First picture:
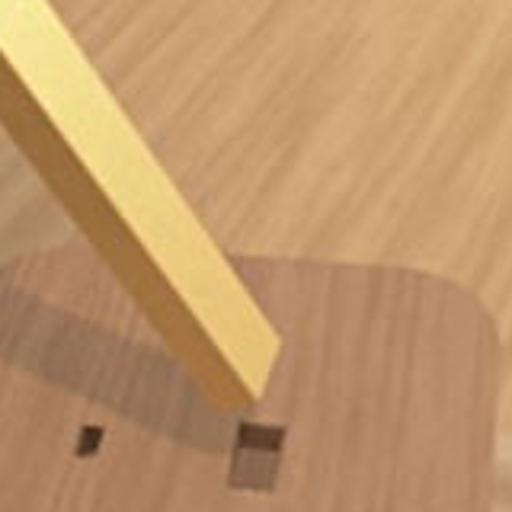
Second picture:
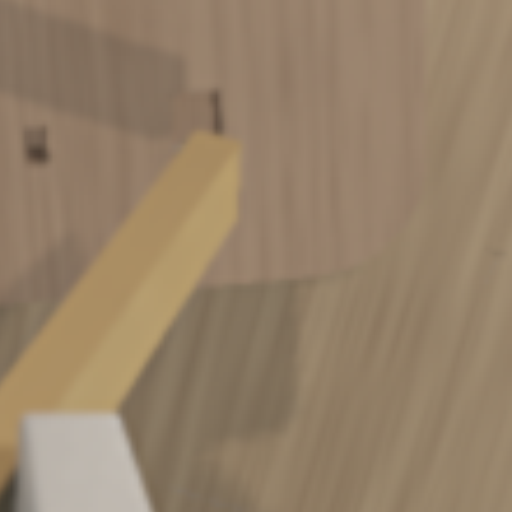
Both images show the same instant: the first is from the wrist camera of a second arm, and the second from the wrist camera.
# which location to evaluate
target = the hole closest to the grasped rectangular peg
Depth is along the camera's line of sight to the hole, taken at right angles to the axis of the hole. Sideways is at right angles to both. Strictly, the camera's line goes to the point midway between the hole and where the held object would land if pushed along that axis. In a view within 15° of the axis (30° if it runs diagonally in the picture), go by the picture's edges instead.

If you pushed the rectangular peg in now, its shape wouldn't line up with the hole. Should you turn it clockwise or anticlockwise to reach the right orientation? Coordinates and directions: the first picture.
Turn it anticlockwise.
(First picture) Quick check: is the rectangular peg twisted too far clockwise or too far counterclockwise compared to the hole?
clockwise
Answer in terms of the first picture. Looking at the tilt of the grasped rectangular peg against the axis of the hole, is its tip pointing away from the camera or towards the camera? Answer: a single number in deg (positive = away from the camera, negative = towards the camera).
-10
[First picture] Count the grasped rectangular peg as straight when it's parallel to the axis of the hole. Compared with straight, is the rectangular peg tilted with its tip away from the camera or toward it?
It's tilted with its tip toward the camera.
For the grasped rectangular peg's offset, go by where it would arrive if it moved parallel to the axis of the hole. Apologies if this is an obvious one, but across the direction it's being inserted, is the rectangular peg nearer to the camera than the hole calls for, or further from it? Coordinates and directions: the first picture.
further
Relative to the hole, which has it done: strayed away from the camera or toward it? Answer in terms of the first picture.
away
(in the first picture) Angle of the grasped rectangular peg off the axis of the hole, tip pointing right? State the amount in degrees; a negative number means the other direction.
28
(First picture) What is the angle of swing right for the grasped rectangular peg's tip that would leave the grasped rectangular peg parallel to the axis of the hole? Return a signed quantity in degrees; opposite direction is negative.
-28
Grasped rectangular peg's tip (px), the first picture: [249, 376]
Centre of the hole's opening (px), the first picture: [254, 456]
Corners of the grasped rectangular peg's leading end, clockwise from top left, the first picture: [241, 352], [280, 341], [258, 401], [218, 412]
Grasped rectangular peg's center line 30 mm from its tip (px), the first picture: [61, 116]
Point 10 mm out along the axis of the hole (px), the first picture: [250, 382]
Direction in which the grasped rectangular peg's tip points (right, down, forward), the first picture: [0.48, 0.68, 0.55]
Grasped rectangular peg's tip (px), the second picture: [216, 174]
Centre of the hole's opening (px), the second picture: [197, 131]
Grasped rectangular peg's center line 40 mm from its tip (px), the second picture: [45, 419]
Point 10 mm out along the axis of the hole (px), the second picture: [218, 182]
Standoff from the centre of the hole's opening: 10.0 mm
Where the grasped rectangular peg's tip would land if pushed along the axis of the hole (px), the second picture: [195, 124]
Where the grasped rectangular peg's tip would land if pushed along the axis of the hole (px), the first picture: [254, 449]
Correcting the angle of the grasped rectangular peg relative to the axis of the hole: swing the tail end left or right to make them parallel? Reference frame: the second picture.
Right
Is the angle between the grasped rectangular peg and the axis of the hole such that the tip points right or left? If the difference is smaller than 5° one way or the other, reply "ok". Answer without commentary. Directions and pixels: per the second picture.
Right
